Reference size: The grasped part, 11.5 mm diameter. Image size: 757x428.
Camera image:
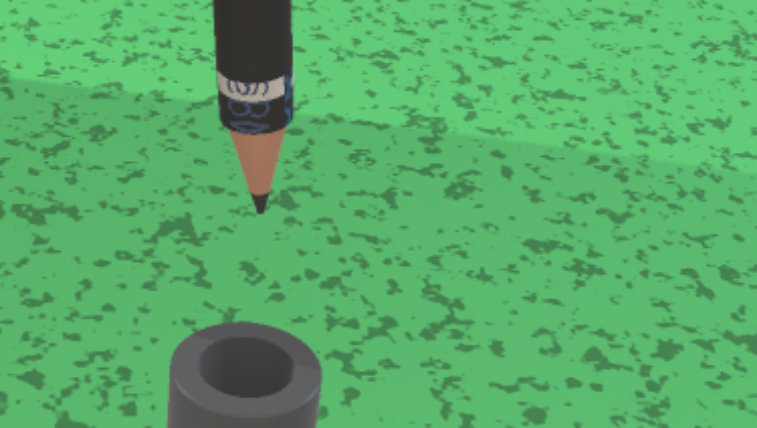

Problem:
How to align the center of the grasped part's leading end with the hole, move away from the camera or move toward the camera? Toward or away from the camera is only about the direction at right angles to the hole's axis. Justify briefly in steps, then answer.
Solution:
Bottom at (260, 212), hole at (246, 366)
Gap along the axis ≈ 24.6 mm
Pushed straight in, it lands at (249, 335)
Its miss has a component of 31.7 px away from the camera
Scale that way ≈ 3.71 px/mm
Offset = 31.7 / 3.71 = 8.5 mm
Answer: toward
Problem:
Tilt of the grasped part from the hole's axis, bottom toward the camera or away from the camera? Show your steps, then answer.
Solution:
Bottom at (260, 212)
30 mm back along its center line: (253, 46)
If it were straight, that would be at (275, 43)
The difference has a component of 3.9 px toward the camera
At about 3.02 px/mm, that's 3.9 / 3.02 = 1.3 mm
Its back end leans asin(1.3 / 30) = 2° that way, so its bottom points away from the camera
Answer: away
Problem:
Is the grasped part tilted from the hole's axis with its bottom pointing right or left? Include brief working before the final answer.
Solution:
Bottom at (260, 212)
30 mm back along its center line: (253, 46)
If it were straight, that would be at (275, 43)
The difference has a component of 21.3 px left
At about 6.73 px/mm, that's 21.3 / 6.73 = 3.2 mm
Its back end leans asin(3.2 / 30) = 6° that way, so its bottom points right
Answer: right
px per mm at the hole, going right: 6.1
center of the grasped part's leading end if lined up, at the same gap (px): (257, 241)
